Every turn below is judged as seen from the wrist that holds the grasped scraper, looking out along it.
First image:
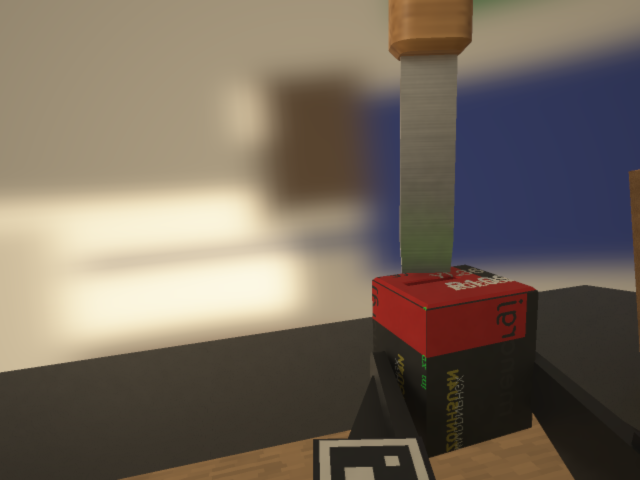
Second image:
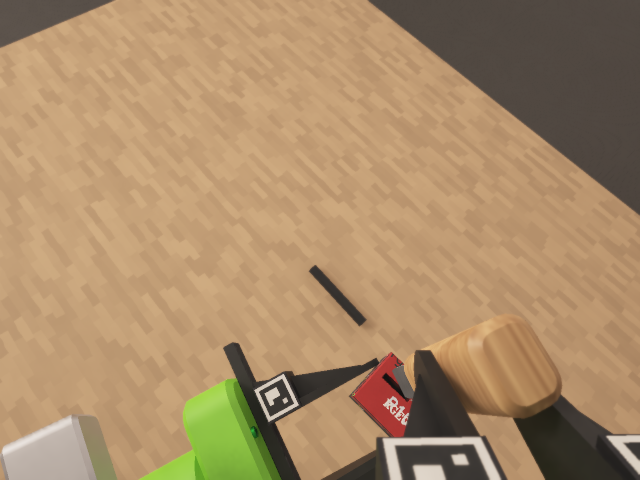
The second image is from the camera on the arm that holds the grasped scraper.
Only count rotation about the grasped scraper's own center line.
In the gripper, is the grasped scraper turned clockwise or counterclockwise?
Counterclockwise
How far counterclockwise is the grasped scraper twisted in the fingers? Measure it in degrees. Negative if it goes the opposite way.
24.3
